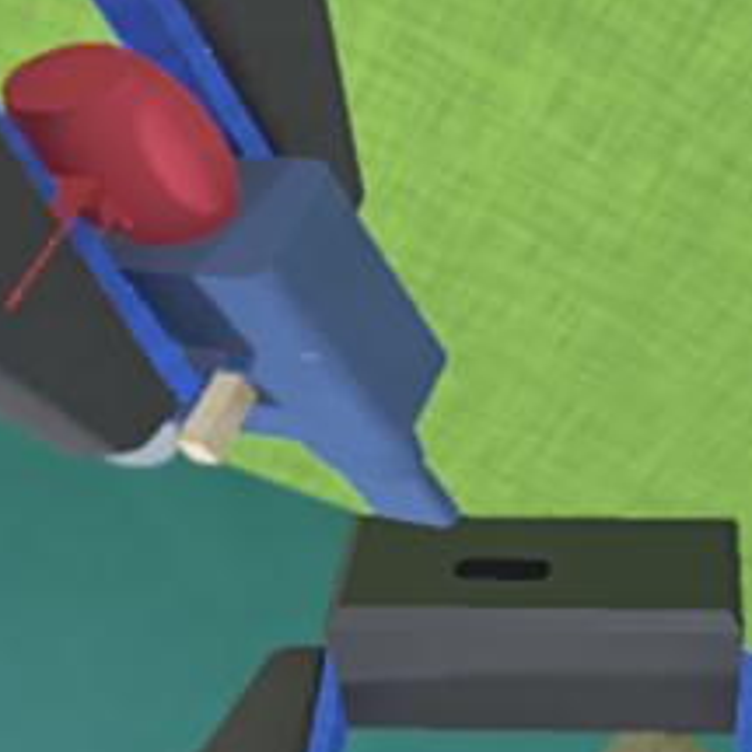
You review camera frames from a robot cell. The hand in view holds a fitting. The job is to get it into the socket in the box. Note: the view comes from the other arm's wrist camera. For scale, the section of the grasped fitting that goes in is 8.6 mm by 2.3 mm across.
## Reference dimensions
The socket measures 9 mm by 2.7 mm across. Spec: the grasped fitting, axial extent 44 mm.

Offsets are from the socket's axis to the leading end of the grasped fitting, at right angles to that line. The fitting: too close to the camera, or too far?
Too close
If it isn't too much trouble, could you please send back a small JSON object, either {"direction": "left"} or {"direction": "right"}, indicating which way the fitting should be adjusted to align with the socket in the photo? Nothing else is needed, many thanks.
{"direction": "right"}
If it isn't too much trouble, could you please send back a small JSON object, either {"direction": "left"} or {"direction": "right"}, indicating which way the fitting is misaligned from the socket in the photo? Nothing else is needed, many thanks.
{"direction": "left"}
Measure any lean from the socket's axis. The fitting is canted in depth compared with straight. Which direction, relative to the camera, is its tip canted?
Away from the camera
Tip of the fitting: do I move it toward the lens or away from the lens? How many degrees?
Toward the lens, 10.0°
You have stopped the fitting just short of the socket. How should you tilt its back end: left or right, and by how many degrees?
Right, 18.8°
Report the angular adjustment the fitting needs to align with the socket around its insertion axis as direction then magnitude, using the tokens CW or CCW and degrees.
CCW 21.0
